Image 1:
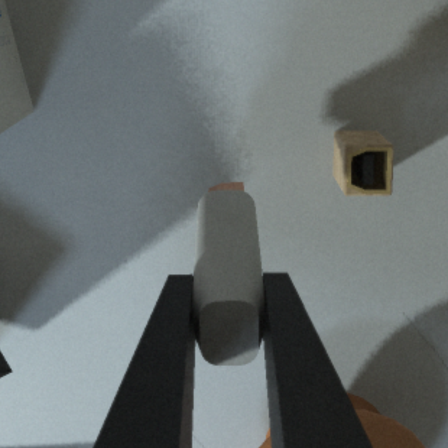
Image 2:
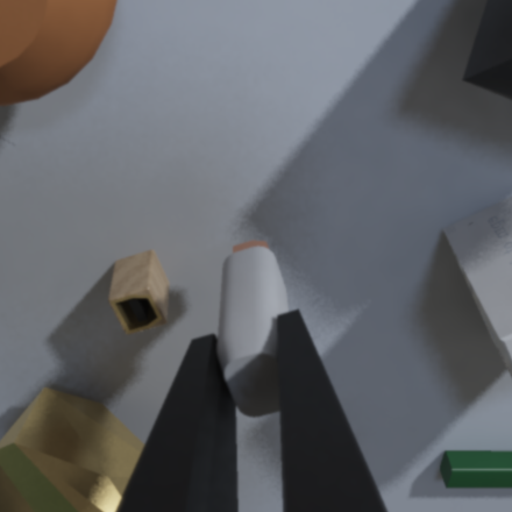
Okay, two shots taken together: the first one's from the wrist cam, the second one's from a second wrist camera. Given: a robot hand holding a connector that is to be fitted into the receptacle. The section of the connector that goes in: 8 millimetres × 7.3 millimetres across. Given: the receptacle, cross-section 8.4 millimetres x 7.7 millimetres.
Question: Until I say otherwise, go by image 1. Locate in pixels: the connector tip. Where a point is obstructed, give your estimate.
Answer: [226, 199]

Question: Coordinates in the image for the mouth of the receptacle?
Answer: [369, 170]

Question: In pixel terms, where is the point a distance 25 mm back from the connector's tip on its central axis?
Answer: [227, 254]

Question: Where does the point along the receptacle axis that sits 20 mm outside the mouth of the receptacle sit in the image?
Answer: [388, 194]

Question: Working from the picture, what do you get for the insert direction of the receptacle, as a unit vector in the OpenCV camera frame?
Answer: [0.01, -0.37, 0.93]

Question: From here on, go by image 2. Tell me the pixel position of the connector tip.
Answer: [254, 256]

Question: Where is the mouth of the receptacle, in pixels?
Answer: [137, 312]

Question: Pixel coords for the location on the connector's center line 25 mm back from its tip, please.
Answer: [255, 309]

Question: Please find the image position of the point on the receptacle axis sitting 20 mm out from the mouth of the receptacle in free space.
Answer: [130, 367]

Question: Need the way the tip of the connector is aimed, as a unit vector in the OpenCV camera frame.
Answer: [0.00, -0.50, 0.87]

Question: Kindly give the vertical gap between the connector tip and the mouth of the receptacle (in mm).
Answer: 0.7

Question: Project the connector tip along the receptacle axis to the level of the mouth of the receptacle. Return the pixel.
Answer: [254, 255]

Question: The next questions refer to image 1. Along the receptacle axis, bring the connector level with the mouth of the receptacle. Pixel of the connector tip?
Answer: [226, 198]

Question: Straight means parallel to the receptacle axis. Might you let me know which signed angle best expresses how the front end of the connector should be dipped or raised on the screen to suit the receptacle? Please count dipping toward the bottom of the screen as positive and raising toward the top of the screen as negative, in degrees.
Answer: +8°

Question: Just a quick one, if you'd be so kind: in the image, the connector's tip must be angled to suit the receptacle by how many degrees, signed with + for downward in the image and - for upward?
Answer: +8°

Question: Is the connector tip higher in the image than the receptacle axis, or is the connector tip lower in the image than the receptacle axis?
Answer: lower

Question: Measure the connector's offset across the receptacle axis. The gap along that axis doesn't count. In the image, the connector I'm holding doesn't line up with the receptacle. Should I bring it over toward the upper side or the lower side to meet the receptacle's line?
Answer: upper

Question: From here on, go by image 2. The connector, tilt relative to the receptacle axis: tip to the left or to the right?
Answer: right

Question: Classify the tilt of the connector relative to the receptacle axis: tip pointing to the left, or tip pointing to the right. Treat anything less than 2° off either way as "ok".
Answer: right

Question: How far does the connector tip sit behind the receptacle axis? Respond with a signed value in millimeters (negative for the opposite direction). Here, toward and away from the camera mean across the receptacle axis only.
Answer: -16.3
